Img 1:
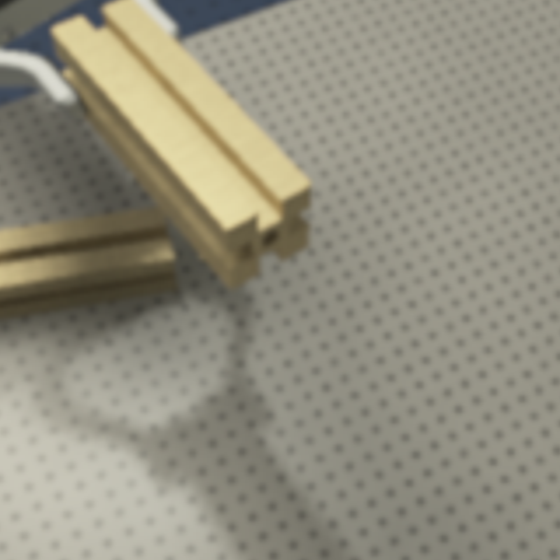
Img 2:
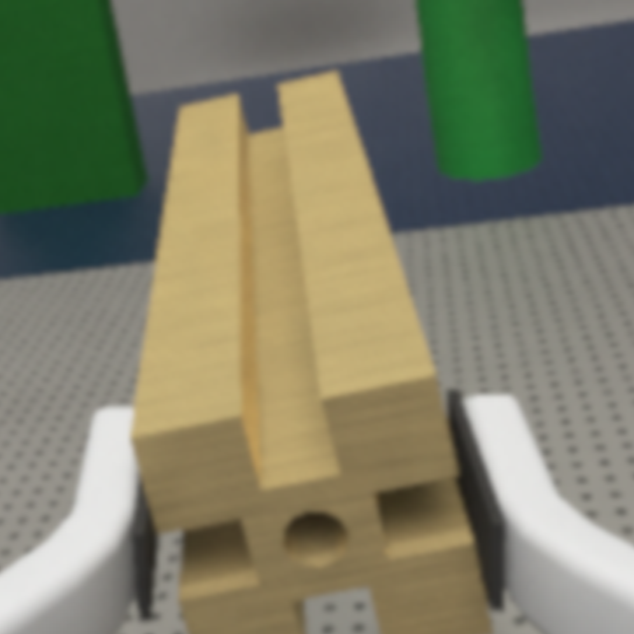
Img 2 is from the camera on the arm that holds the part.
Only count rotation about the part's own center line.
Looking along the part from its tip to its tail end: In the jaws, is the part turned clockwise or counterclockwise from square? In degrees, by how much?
clockwise, 11°

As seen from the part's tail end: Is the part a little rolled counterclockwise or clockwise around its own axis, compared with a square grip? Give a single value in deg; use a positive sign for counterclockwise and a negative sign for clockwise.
11
